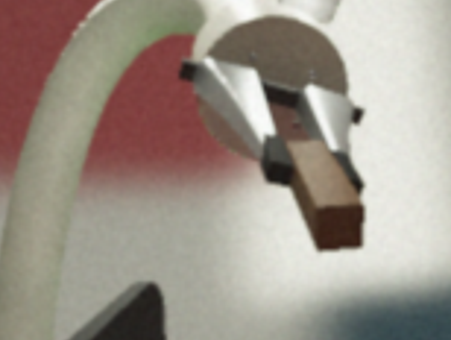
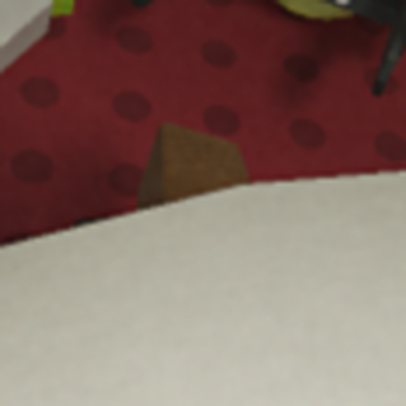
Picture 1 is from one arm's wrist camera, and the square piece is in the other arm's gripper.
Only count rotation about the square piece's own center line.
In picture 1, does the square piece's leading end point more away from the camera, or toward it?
Toward
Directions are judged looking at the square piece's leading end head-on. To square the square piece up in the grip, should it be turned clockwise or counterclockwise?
Clockwise
